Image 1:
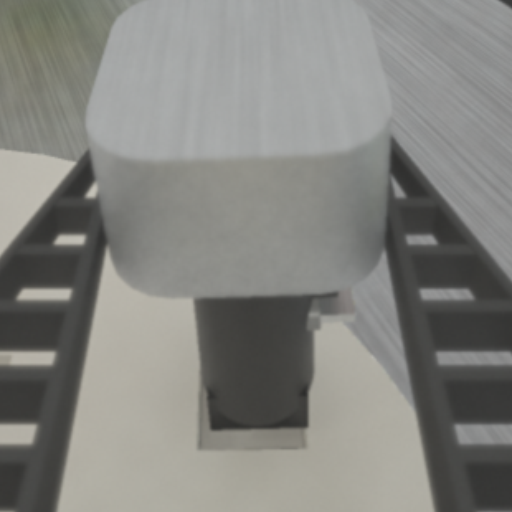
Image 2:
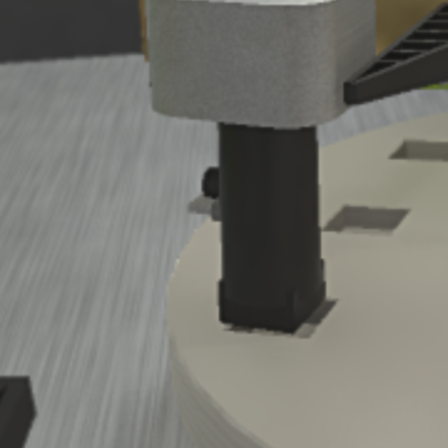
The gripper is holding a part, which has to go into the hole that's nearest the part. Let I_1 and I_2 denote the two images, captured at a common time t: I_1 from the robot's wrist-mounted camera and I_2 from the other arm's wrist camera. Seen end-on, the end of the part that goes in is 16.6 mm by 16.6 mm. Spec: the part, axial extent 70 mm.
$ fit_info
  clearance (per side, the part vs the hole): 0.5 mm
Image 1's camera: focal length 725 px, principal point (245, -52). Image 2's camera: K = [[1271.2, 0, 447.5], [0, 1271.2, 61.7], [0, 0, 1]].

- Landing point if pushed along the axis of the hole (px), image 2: (273, 316)
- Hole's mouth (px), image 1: (250, 394)
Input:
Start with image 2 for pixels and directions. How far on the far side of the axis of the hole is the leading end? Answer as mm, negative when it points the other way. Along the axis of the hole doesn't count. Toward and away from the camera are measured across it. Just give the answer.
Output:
-0.6
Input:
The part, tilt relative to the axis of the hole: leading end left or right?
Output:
Left
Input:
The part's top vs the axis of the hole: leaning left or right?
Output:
Right
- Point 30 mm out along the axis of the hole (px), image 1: (250, 276)
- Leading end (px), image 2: (273, 312)
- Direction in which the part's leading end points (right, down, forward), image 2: [-0.01, 0.96, 0.26]
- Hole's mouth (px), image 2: (283, 314)
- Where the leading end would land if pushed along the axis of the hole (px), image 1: (259, 387)
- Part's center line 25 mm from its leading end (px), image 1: (253, 287)
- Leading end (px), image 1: (259, 383)
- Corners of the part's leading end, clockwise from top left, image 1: (216, 343), (300, 341), (306, 428), (213, 430)
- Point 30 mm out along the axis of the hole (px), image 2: (272, 178)
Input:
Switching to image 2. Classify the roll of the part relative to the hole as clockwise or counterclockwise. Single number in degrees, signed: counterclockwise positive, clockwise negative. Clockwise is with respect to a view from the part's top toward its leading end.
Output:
-1.1
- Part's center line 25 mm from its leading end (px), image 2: (270, 199)
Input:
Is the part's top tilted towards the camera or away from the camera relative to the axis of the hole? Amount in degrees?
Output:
Towards, 0.8 degrees
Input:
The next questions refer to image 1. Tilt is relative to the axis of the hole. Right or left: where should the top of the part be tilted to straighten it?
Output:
right
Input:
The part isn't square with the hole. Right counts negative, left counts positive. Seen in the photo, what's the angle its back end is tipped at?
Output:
2.5°
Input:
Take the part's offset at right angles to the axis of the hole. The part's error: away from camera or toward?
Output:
Away from the camera.
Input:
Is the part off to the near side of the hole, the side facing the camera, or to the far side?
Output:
far
